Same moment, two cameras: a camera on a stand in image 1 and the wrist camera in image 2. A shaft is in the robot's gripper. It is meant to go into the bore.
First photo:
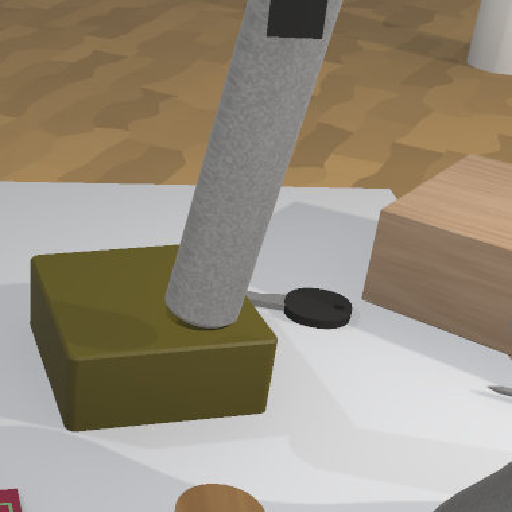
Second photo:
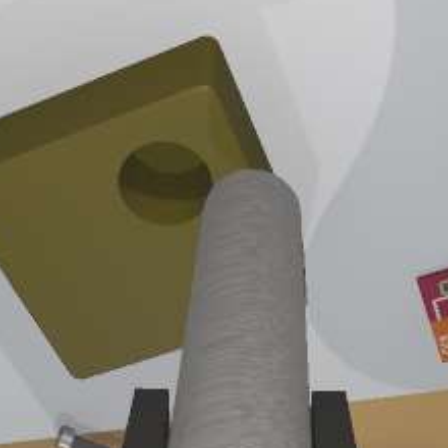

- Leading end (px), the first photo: (199, 311)
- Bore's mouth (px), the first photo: (200, 312)
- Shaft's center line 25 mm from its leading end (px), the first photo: (222, 237)
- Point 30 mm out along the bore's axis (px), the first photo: (210, 228)
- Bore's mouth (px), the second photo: (165, 184)
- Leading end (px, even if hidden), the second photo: (252, 213)
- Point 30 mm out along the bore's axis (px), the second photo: (156, 256)
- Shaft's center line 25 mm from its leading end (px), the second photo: (249, 260)
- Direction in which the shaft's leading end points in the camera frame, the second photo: [0.04, -0.56, 0.83]
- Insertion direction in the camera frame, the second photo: [0.02, -0.68, 0.73]
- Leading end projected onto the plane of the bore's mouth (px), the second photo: (252, 185)
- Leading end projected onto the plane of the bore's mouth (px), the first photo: (195, 346)
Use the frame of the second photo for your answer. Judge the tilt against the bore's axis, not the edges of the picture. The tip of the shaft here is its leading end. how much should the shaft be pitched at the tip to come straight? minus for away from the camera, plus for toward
+8.7°
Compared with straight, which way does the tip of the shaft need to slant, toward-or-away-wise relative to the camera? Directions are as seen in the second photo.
Toward the camera
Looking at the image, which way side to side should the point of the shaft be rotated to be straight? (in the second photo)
Left
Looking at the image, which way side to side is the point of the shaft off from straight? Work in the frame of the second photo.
Right
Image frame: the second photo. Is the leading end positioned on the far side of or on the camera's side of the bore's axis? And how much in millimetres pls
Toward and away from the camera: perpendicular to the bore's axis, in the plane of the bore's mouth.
1.4 mm to the camera's side
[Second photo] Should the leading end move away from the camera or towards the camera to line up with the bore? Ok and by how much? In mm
1.4 mm away
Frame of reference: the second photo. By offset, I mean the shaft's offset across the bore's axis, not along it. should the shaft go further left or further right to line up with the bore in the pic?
further left
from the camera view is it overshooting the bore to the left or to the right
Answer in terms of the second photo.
to the right
